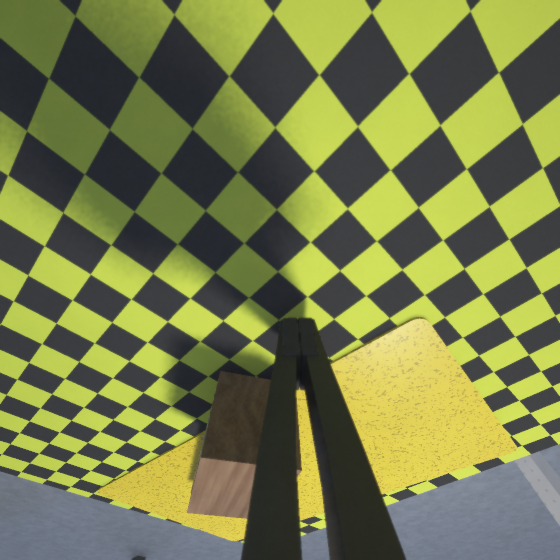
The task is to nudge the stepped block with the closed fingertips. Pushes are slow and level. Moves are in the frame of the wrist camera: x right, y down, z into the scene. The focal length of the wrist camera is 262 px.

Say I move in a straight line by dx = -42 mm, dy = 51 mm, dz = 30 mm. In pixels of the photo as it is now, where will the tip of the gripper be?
[232, 399]

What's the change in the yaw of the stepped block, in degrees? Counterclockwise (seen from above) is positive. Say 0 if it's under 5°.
15
